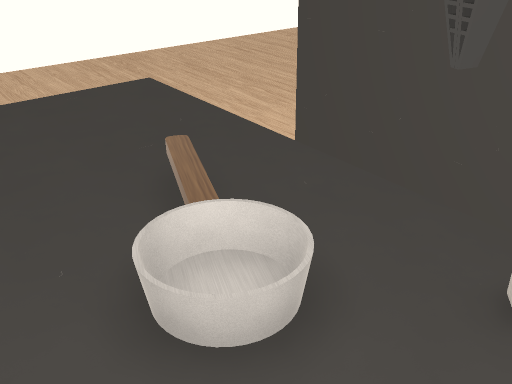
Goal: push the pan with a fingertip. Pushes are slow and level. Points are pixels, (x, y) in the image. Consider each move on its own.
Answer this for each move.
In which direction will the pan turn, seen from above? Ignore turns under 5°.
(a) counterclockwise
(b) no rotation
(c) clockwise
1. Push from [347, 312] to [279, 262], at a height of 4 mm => a
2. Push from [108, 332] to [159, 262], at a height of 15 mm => c
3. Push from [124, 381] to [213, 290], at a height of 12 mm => a
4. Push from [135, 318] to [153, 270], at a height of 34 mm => c
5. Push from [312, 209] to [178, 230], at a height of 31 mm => a
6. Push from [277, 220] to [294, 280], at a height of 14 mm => c
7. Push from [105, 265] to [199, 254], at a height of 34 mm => a
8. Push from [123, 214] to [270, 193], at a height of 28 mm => c
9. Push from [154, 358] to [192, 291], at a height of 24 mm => b
